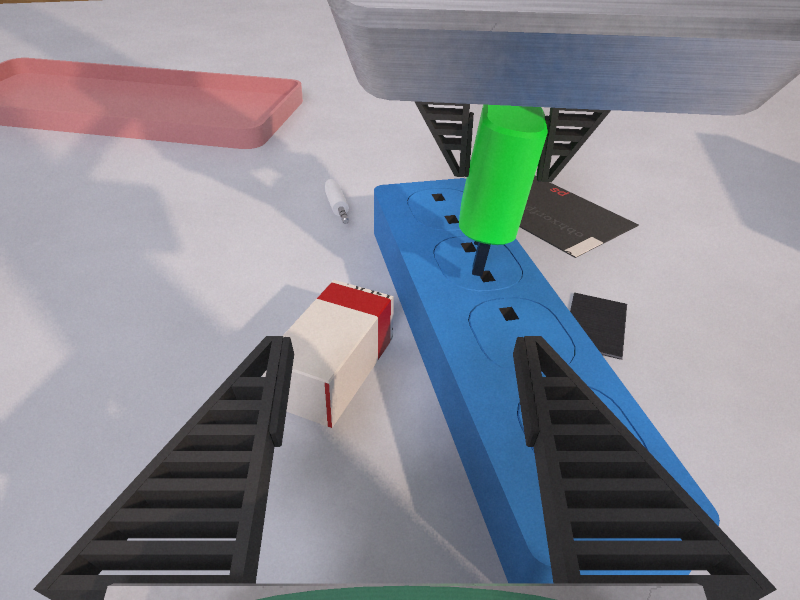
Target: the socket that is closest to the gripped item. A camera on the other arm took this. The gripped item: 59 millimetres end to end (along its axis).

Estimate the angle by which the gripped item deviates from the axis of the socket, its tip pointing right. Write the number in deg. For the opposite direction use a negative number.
-6.4
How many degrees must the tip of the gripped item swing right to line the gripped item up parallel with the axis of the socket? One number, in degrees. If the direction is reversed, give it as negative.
6.4
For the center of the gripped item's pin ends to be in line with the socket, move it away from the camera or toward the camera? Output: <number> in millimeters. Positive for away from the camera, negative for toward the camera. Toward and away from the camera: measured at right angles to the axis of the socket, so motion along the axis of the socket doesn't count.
6
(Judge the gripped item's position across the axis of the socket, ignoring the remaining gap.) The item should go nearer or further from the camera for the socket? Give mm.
Further, 6 mm.
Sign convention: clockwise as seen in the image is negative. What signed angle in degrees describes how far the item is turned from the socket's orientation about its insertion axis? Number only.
-21.1
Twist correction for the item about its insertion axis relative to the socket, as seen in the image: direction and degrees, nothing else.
counterclockwise 21.1°
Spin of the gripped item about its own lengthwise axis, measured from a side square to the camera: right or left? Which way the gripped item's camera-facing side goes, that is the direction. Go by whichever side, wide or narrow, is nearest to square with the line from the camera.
Right
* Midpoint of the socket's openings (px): (477, 261)
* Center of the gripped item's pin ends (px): (477, 256)
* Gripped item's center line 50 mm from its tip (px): (508, 138)
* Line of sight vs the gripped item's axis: 57.9 degrees
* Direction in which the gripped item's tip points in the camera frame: [-0.13, 0.78, 0.61]
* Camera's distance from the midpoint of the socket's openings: 25.0 cm
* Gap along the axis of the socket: 6 mm
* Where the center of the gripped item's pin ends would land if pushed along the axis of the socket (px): (476, 269)
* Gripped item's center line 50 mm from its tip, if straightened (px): (492, 136)
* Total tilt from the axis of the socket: 6.4 degrees
